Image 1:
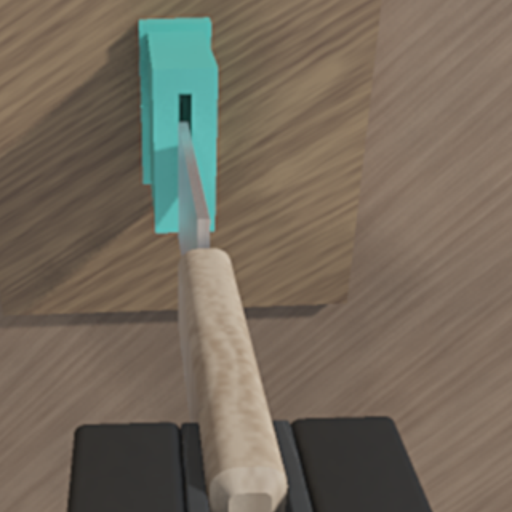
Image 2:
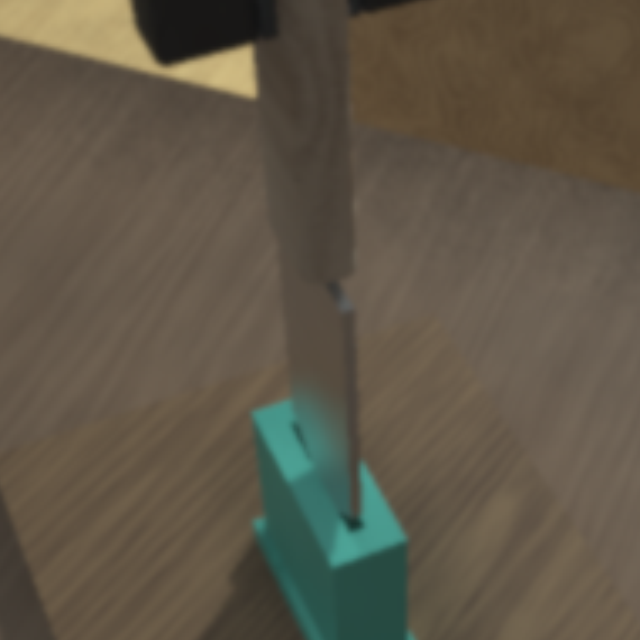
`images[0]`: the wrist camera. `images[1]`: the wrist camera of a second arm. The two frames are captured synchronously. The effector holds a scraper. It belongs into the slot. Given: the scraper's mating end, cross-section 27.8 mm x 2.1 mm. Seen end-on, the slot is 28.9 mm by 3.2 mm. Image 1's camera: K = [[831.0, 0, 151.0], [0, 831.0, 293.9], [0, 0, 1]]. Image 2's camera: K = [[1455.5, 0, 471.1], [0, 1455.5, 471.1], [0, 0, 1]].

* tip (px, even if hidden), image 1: [180, 168]
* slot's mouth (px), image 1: [185, 154]
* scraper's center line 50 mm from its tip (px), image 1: [198, 269]
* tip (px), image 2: [328, 488]
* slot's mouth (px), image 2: [326, 474]
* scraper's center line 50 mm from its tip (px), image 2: [315, 291]
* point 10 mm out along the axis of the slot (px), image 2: [324, 439]
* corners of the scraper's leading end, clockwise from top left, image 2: [313, 467], [318, 465], [343, 510], [337, 512]
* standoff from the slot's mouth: 0.000 m
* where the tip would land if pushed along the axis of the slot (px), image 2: [328, 489]
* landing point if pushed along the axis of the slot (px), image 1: [180, 168]
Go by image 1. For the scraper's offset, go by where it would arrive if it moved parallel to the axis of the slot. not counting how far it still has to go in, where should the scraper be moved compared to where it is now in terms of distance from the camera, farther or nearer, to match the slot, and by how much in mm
nearer, 3 mm
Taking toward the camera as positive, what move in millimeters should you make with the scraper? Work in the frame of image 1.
3 mm
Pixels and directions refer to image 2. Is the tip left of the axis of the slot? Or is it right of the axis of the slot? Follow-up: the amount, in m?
0.000 m
